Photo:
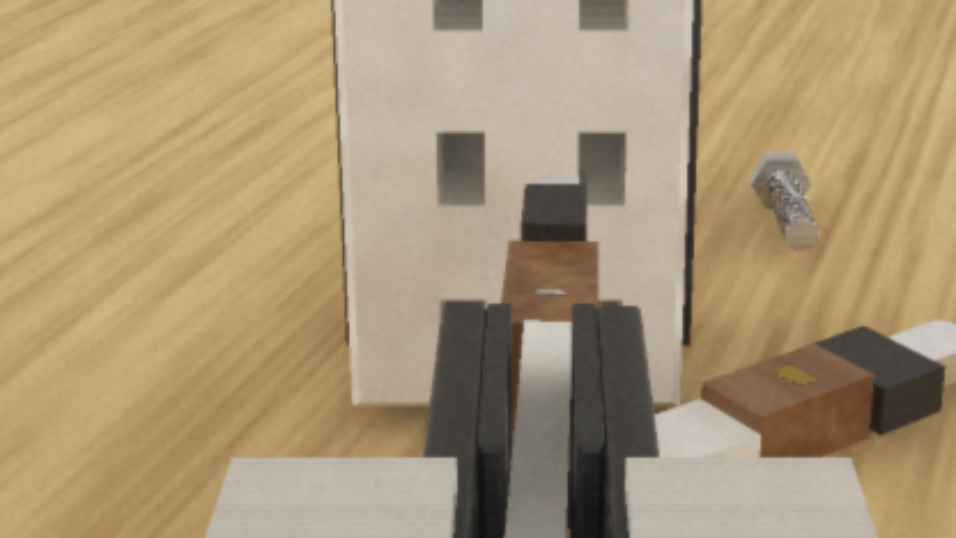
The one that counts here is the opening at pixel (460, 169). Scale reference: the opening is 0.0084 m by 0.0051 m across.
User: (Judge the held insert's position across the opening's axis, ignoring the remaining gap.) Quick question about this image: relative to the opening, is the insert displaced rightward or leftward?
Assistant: It's displaced rightward.
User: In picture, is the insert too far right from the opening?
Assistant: Yes
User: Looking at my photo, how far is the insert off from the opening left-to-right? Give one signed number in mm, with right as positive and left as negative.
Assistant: +10 mm
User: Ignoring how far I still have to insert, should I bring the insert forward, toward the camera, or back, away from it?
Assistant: I should bring it back.
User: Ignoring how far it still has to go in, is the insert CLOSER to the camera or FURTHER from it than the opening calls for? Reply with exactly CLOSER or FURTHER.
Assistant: CLOSER
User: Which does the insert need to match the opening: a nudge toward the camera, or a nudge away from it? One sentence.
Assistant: It needs a nudge away from the camera.
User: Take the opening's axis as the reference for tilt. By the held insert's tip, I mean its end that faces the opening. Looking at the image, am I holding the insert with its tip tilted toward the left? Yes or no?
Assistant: No
